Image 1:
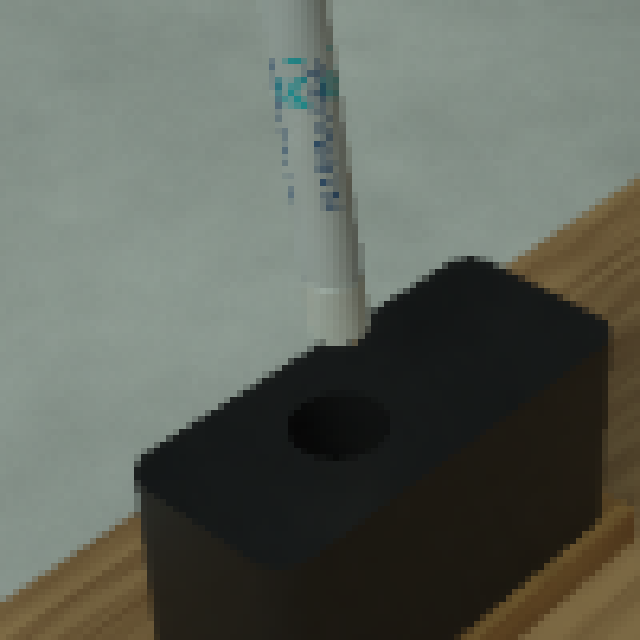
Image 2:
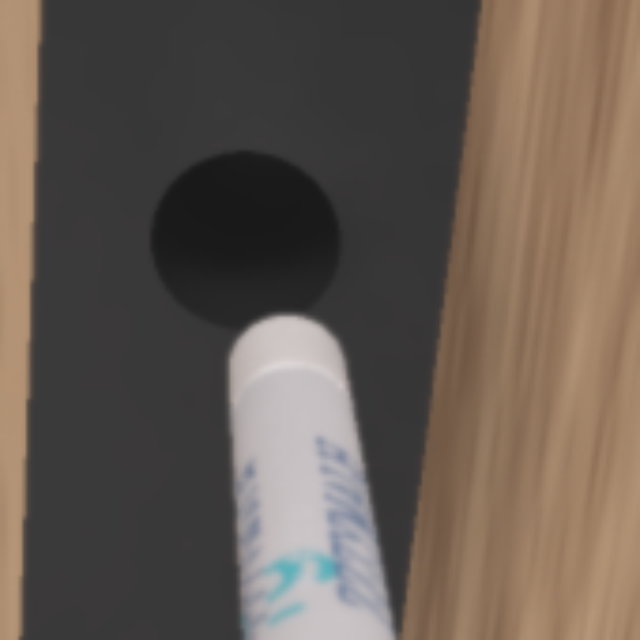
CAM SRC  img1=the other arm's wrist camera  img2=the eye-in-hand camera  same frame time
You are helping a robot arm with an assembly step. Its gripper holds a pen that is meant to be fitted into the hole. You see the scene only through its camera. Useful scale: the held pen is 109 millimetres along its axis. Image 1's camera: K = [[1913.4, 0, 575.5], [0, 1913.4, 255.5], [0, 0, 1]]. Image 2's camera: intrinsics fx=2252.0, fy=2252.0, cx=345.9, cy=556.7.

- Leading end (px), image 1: (340, 332)
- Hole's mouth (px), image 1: (339, 425)
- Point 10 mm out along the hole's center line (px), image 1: (336, 370)
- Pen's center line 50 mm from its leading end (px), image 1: (296, 20)
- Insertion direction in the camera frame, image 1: [-0.03, 0.82, 0.57]
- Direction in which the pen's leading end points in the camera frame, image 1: [0.04, 0.82, 0.57]
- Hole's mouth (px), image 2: (245, 242)
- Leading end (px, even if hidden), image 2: (286, 365)
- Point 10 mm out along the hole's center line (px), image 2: (241, 291)
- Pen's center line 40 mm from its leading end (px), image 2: (316, 618)
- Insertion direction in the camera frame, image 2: [0.00, -0.48, 0.87]
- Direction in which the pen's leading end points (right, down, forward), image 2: [-0.07, -0.45, 0.89]
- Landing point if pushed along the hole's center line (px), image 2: (289, 302)
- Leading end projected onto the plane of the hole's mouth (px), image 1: (343, 398)
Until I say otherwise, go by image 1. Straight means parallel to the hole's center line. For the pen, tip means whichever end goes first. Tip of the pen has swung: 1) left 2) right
2
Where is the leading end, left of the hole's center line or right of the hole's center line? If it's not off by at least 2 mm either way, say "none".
none
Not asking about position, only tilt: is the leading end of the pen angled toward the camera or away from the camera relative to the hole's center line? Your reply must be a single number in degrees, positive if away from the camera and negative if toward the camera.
-0.6
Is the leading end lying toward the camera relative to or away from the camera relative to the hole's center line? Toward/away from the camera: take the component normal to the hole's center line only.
Away
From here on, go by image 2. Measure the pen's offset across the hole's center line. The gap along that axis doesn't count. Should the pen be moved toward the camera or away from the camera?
toward the camera
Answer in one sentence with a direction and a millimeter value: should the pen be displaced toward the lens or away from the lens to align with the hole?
It should be displaced 4.8 mm toward the lens.
